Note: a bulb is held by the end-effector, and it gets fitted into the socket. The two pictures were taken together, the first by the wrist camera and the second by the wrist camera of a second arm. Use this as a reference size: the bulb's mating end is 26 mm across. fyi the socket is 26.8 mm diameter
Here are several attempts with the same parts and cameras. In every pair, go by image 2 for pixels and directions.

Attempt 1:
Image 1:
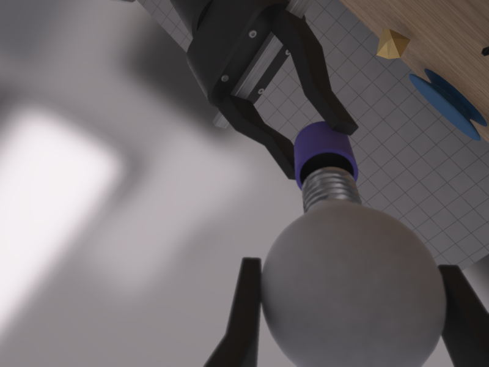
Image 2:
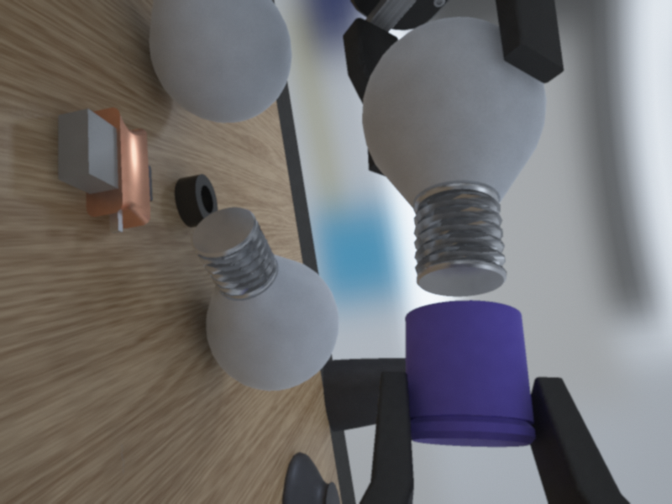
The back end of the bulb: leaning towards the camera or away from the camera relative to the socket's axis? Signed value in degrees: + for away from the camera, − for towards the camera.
0

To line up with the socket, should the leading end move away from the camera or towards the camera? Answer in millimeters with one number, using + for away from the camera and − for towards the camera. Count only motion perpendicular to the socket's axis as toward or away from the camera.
0
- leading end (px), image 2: (460, 283)

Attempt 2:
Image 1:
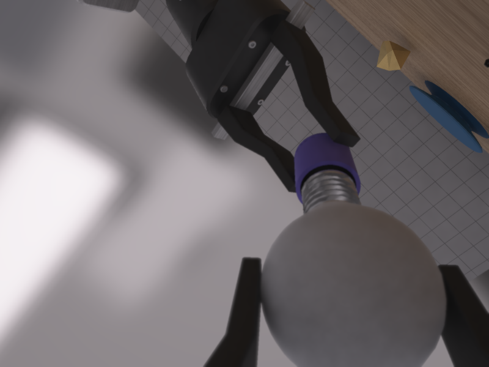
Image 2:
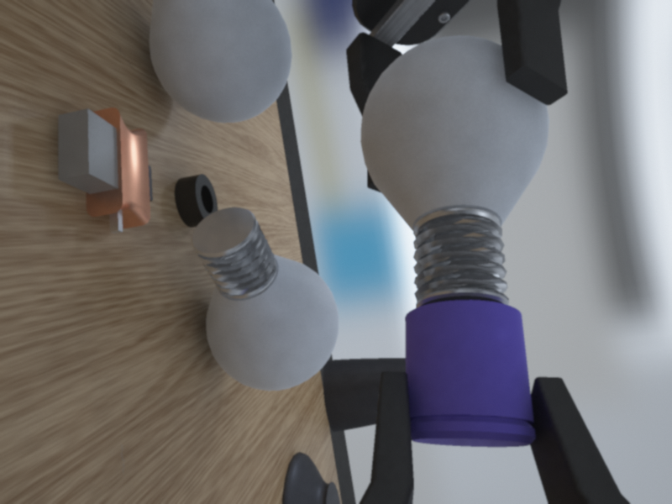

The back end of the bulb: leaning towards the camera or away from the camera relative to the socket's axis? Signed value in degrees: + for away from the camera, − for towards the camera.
0

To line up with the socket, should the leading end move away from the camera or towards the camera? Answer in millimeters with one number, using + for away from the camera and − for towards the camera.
0
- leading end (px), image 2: (461, 310)

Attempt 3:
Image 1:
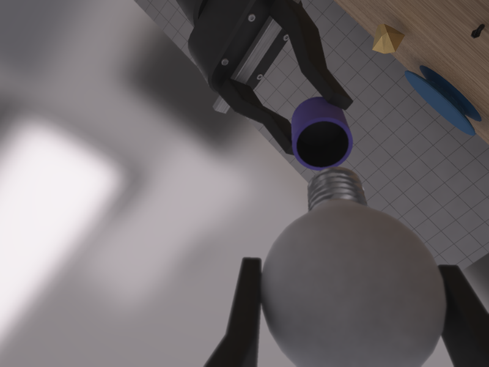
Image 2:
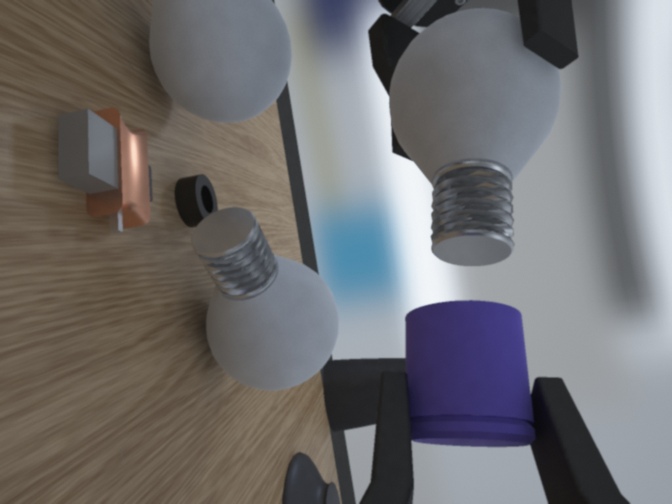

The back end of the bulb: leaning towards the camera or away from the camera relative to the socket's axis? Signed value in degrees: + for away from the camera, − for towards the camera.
0

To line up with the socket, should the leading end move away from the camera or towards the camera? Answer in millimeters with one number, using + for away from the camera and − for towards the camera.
-10
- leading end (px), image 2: (471, 252)
